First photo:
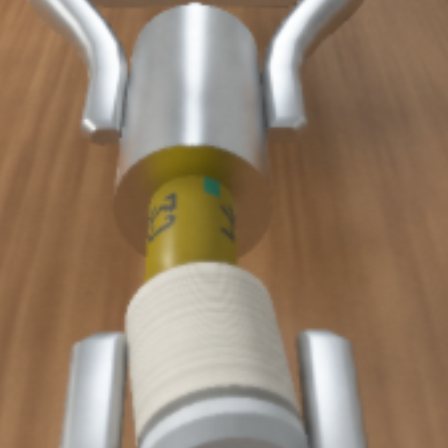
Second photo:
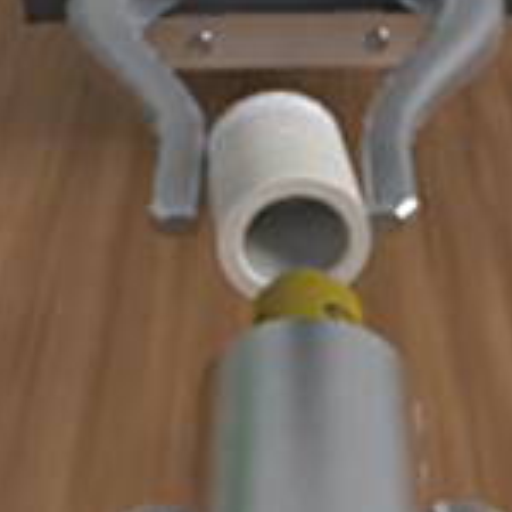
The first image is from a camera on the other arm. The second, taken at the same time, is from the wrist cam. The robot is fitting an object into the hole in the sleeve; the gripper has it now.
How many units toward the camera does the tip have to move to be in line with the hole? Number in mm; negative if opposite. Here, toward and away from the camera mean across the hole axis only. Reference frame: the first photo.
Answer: 3

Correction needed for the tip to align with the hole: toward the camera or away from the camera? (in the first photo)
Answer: toward
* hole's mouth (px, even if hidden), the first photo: (199, 318)
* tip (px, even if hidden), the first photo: (191, 295)
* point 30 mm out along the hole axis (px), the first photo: (174, 173)
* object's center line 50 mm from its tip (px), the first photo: (194, 93)
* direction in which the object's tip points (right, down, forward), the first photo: [0.01, 0.69, -0.72]
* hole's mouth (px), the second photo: (295, 244)
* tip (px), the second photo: (305, 304)
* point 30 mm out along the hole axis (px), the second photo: (333, 412)
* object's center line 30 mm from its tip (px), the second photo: (307, 491)
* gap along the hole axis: 8 mm
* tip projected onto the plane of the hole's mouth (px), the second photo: (296, 266)
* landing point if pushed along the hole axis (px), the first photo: (198, 337)
